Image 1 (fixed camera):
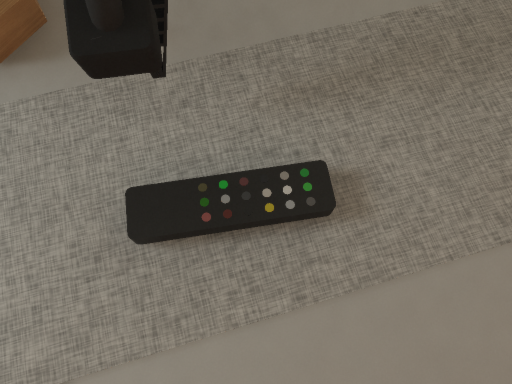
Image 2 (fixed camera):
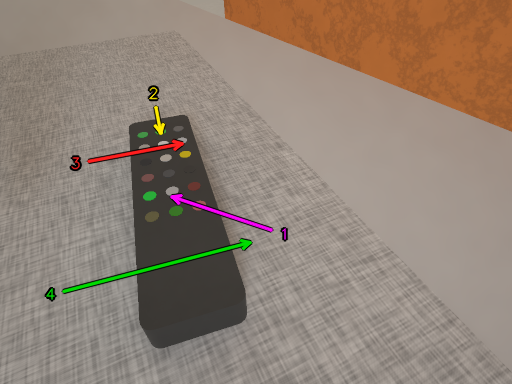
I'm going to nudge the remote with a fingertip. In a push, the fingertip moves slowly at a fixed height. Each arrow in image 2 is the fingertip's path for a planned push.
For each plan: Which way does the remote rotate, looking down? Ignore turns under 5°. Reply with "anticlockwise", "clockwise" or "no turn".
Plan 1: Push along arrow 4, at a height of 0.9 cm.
anticlockwise
